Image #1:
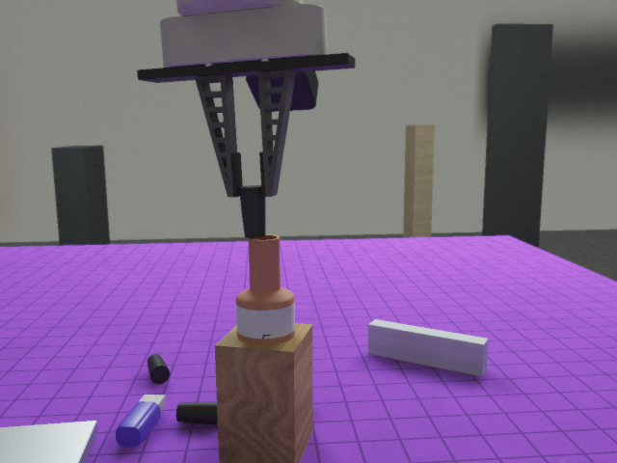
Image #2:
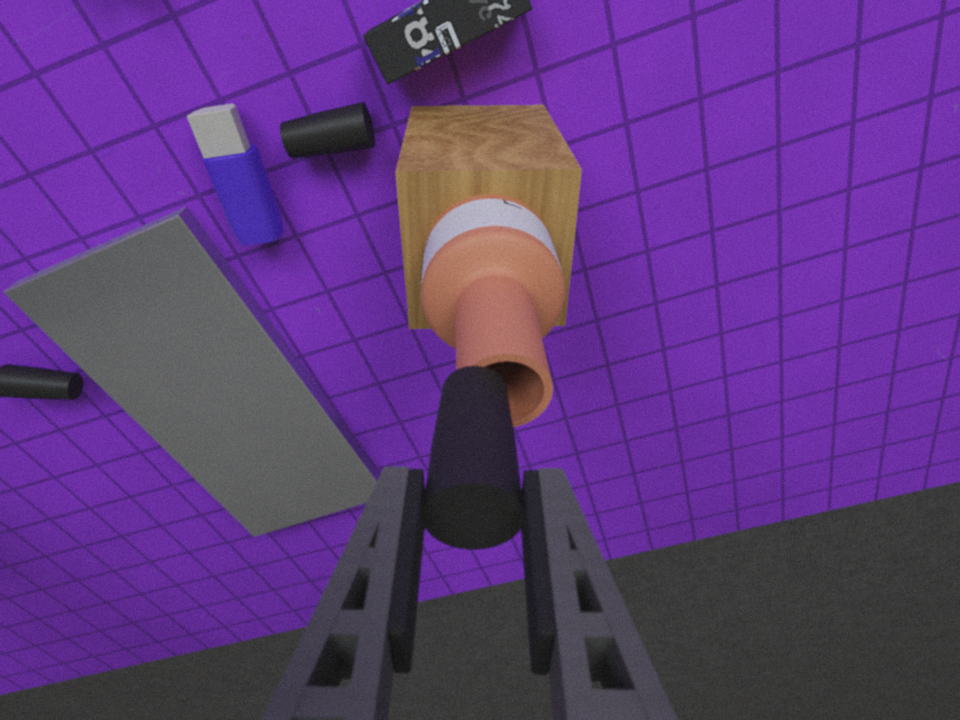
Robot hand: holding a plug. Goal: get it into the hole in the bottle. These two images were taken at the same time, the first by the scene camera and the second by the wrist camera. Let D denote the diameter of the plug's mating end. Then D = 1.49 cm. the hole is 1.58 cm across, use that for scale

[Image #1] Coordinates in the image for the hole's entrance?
(264, 237)
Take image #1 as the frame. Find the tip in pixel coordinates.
(255, 236)
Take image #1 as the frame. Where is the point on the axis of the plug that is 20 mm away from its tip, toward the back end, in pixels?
(253, 204)
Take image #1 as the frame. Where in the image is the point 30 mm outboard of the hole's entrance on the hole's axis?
(263, 188)
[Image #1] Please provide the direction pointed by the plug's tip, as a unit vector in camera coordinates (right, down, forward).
[0.05, 0.99, 0.16]
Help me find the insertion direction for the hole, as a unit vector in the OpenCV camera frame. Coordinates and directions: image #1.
[0.01, 0.98, 0.18]
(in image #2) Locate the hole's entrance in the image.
(504, 392)
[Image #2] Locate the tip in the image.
(474, 391)
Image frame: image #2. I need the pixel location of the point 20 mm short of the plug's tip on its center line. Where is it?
(473, 466)
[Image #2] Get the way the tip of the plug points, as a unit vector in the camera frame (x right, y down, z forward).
[0.00, -0.58, 0.81]
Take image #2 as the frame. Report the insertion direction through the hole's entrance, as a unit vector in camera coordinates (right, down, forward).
[-0.04, -0.58, 0.81]
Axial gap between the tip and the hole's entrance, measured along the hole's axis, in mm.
0 mm
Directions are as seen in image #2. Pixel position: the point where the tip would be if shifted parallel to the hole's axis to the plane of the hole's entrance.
(474, 390)
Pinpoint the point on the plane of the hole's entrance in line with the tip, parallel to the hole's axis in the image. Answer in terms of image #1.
(255, 236)
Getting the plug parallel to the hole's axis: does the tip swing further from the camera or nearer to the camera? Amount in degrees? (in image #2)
0.4° nearer
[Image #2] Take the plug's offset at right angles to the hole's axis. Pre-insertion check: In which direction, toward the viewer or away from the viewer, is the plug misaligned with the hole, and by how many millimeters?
Toward the viewer, 1 mm
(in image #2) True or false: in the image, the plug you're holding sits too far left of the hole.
True
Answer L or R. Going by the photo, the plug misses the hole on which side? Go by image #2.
L
